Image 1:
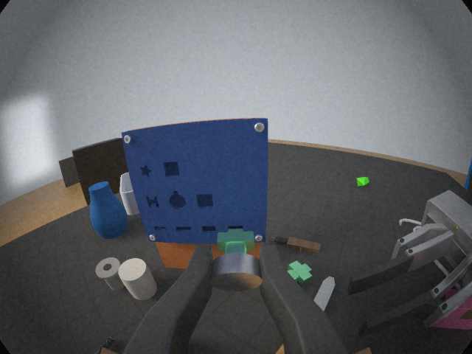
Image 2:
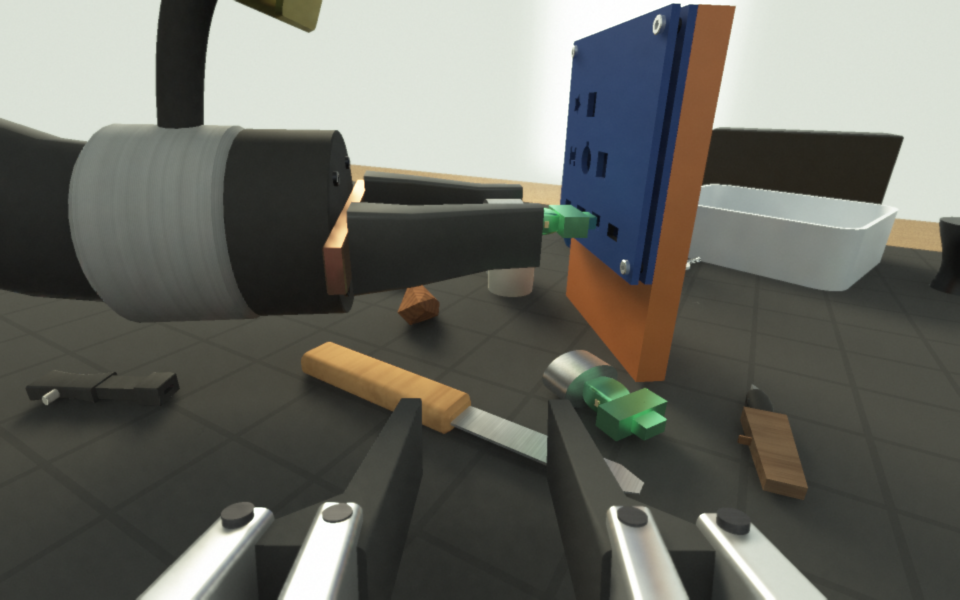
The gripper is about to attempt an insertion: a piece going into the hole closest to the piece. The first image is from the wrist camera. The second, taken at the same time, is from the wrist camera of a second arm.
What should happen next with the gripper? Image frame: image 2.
Move the piece 0.5 cm toward the bottom of the picture and 0.2 cm away from the viewer. Then push it straight in.

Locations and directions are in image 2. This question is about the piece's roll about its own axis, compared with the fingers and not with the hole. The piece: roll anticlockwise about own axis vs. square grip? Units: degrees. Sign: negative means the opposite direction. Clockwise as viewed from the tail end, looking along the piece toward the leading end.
3

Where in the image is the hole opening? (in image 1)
(235, 229)

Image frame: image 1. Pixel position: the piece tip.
(235, 231)

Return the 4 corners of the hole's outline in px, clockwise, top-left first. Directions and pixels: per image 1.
(228, 226), (242, 225), (242, 231), (228, 232)

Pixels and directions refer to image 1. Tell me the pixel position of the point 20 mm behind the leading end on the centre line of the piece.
(235, 250)

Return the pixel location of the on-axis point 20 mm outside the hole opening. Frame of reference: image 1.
(235, 246)

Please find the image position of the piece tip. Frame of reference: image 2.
(592, 220)

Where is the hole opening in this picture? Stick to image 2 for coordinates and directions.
(612, 232)

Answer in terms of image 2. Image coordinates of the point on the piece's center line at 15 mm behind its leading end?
(557, 220)

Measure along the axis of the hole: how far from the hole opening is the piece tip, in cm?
1.0 cm

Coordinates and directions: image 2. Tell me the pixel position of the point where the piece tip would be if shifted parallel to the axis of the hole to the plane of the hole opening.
(614, 220)

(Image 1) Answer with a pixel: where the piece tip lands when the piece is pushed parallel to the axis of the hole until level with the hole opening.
(235, 223)
